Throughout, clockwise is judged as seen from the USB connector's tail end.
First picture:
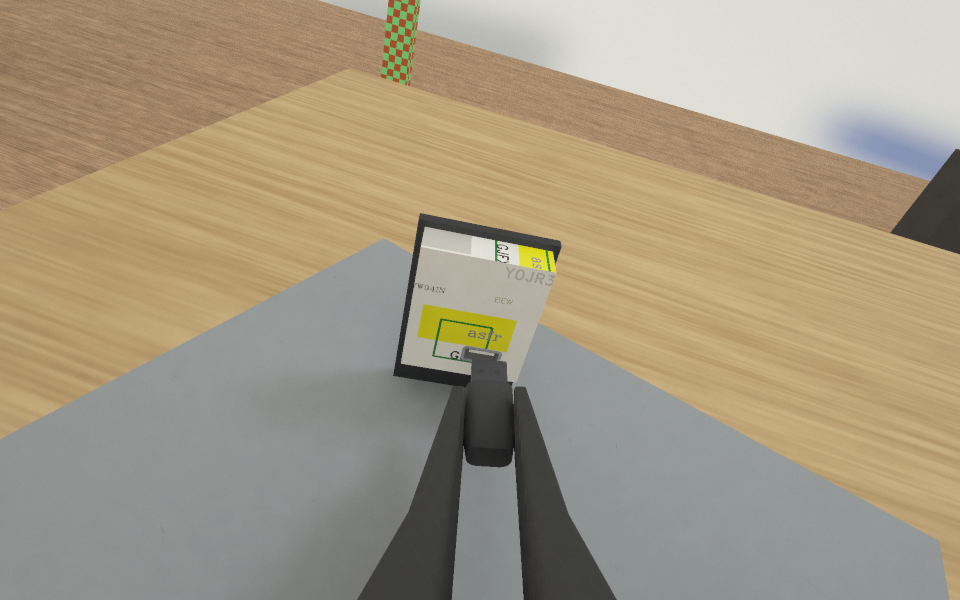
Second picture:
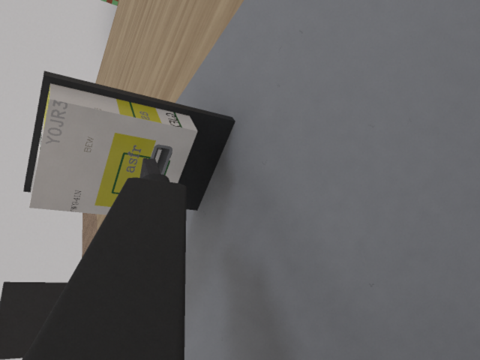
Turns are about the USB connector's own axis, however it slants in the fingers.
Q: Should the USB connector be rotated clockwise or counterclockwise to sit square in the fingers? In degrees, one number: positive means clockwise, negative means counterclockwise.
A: -5
